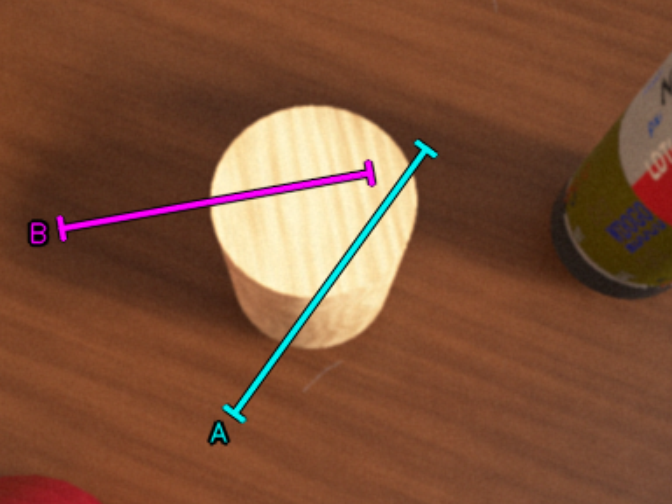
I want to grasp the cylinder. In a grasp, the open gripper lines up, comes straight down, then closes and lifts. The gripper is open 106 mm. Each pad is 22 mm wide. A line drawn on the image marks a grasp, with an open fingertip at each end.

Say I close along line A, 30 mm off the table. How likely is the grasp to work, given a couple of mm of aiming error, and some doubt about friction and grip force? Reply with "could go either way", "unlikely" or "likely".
likely
